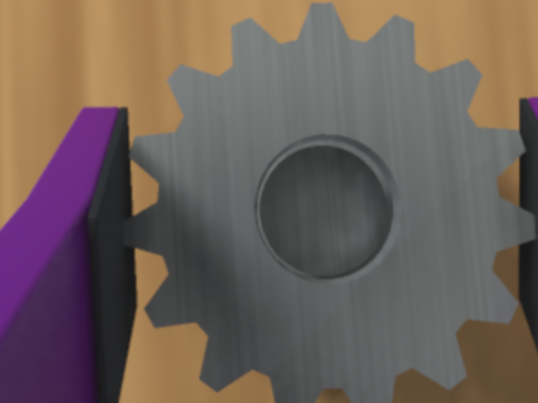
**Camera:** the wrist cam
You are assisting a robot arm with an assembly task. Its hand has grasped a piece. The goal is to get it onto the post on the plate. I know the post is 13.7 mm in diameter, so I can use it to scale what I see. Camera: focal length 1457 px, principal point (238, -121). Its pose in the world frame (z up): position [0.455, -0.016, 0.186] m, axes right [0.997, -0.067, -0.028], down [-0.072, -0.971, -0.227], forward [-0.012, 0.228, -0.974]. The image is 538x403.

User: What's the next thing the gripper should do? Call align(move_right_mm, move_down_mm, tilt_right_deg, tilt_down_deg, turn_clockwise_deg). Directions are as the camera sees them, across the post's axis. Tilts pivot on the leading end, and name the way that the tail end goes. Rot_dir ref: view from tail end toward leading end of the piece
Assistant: align(0.0, 0.1, 0, 0, 0)

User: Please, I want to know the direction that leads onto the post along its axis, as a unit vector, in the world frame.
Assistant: [0.00, 0.00, -1.00]

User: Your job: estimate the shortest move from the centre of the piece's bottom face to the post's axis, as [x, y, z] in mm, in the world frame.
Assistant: [0.0, -0.1, 0.0]

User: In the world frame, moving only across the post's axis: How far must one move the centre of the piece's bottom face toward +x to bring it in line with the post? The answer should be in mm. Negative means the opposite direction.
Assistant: 0.0

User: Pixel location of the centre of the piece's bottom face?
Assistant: (325, 209)

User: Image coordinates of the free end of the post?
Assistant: (323, 210)

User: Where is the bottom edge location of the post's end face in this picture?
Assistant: (324, 275)

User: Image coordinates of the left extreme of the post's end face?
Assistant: (259, 210)

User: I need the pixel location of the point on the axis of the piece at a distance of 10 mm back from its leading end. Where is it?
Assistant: (327, 208)

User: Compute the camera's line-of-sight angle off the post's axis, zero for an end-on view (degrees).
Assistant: 1.7°

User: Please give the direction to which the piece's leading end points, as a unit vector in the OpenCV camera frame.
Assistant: [0.03, 0.23, 0.97]

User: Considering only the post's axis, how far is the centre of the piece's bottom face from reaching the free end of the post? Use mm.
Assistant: Unclear when looking along the axis: probably 0 to 15 mm. A side view would settle it.

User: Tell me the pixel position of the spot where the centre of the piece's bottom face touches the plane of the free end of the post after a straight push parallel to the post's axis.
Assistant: (323, 209)

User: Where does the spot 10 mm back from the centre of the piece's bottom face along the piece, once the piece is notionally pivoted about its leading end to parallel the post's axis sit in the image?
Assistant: (328, 208)
